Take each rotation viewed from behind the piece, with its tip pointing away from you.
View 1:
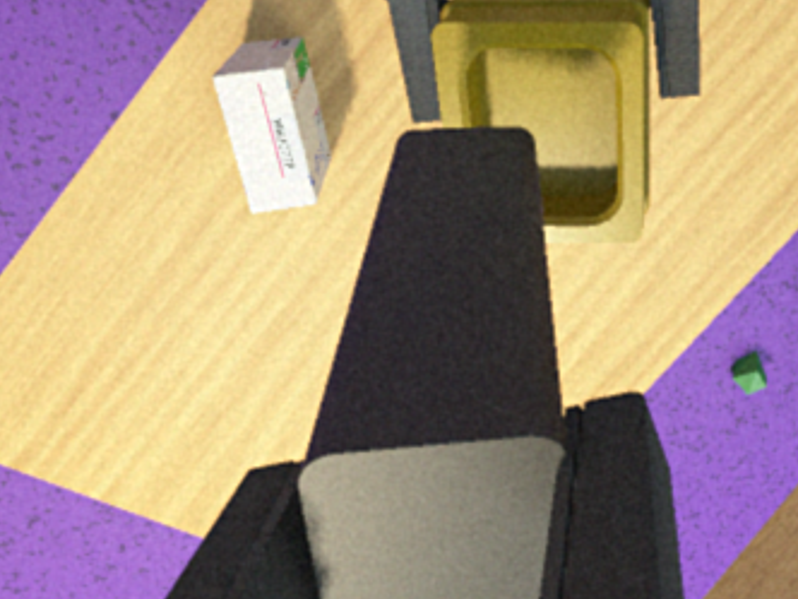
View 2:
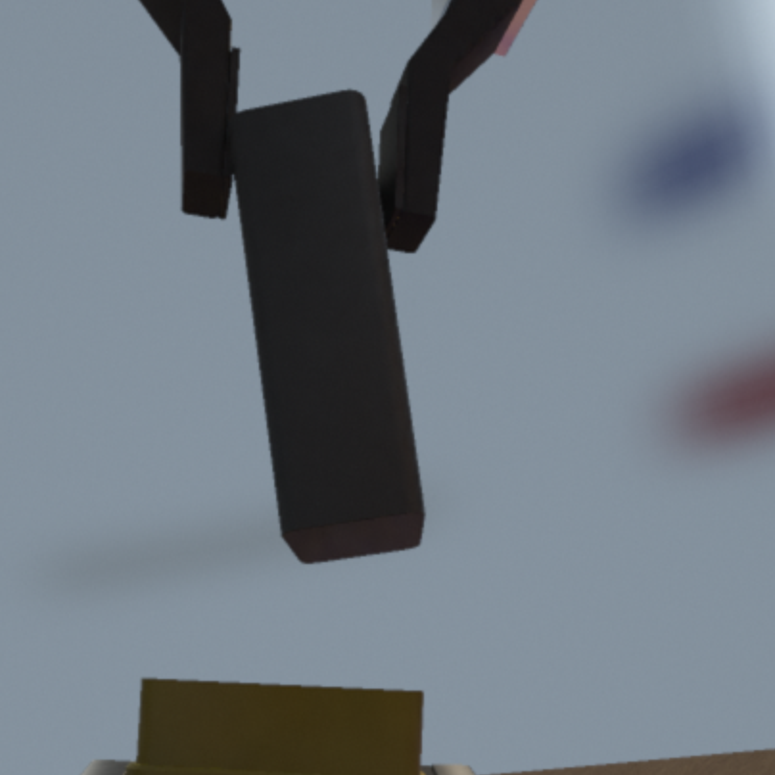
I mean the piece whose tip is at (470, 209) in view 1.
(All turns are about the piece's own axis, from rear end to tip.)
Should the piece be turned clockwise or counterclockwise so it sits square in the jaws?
Counterclockwise
